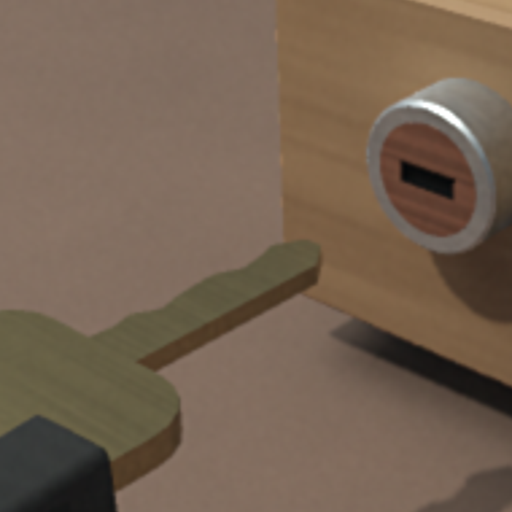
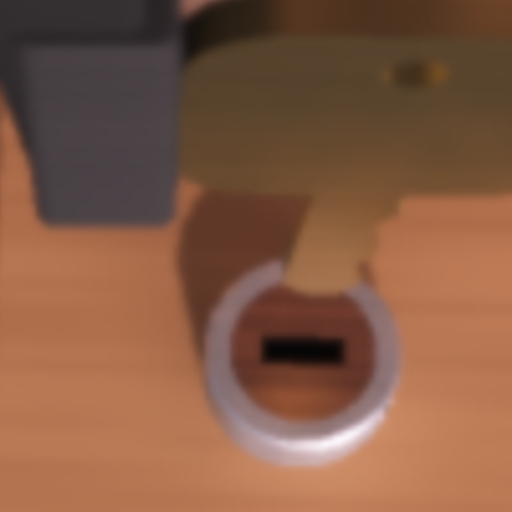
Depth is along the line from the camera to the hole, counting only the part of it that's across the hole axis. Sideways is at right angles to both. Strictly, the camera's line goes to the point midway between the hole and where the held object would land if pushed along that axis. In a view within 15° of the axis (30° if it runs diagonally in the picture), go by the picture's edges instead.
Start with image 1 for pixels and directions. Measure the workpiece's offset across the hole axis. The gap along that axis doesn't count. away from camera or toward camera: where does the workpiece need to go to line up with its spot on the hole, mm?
toward camera, 0.9 mm
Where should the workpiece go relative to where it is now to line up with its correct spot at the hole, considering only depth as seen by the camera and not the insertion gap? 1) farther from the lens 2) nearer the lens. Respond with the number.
2
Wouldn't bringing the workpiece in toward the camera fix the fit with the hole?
Yes
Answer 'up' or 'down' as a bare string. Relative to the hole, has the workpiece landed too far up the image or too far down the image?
down
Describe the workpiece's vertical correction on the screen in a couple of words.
Move it up
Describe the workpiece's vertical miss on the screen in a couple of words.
Too far down
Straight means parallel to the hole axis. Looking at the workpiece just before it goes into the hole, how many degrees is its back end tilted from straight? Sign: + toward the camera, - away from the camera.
-3°
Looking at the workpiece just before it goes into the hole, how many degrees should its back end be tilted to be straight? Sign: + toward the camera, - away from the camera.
+3°
